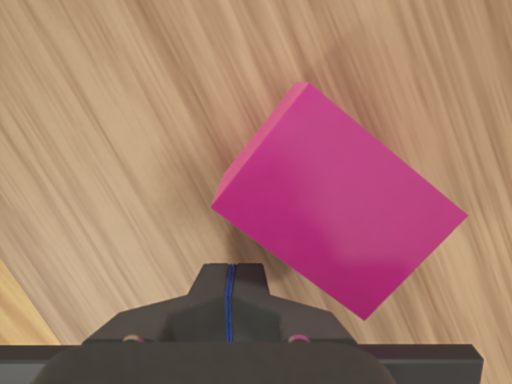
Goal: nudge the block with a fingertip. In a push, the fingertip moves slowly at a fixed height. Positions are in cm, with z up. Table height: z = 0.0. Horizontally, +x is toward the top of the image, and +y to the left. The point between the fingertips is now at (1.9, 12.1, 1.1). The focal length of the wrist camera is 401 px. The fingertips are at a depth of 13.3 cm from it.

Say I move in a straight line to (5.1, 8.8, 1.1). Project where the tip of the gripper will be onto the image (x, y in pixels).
(339, 194)

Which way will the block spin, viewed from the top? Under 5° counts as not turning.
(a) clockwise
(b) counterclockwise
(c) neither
b
